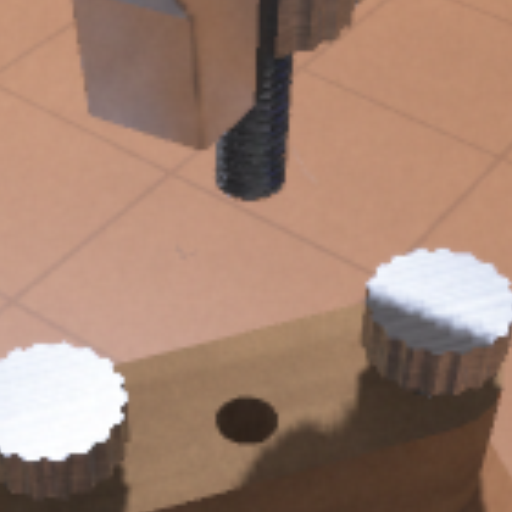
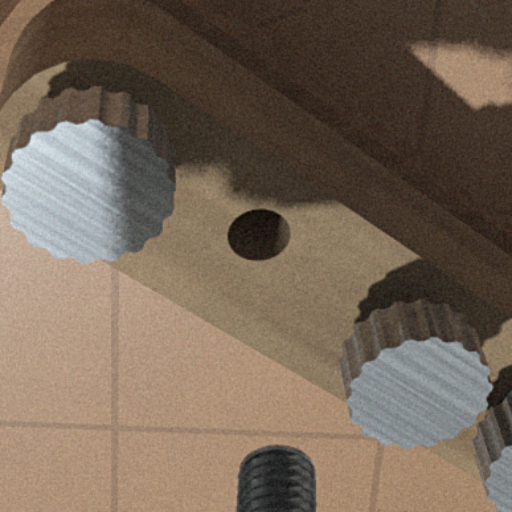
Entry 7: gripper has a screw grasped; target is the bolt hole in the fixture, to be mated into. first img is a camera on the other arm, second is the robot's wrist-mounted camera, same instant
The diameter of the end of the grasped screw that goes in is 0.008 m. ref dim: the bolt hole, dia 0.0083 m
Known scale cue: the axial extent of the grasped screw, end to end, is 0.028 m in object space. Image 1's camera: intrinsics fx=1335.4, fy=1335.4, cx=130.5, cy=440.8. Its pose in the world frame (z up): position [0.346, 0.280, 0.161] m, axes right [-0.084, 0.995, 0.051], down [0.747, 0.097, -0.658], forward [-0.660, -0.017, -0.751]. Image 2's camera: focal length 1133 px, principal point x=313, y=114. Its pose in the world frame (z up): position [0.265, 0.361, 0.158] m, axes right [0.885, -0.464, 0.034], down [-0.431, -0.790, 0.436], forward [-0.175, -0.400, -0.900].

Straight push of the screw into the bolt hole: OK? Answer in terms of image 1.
No. Swing the screw's back end 6 degrees to the near side, pivoting on its tip. Move the screw 0.001 m to the near side. Then slide it straight in.
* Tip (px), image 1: x=249, y=181
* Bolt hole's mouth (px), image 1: x=246, y=420
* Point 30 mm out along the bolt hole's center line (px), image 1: x=252, y=251
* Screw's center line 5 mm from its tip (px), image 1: x=251, y=142
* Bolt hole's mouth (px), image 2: x=259, y=235
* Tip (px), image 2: x=277, y=469
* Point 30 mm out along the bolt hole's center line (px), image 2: x=278, y=397
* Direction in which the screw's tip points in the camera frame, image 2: [-0.02, -0.52, 0.85]
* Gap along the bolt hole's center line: 0.039 m
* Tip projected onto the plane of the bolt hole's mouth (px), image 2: x=252, y=242
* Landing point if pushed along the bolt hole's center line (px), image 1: x=243, y=412

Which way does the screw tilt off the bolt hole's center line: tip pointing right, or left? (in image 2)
Right

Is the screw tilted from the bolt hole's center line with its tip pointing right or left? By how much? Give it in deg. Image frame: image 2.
Right, 5 degrees
